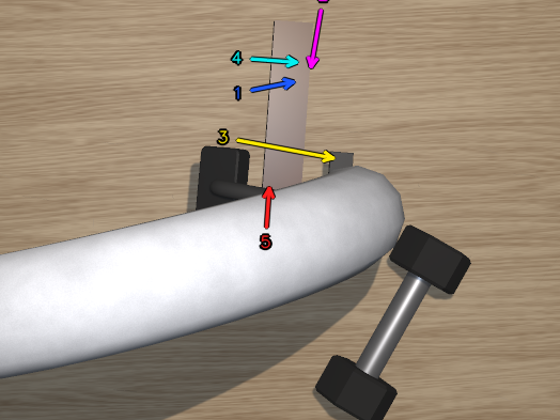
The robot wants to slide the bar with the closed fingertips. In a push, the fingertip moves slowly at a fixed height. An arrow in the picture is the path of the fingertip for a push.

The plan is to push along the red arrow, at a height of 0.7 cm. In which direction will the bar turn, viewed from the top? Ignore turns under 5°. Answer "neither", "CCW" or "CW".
neither
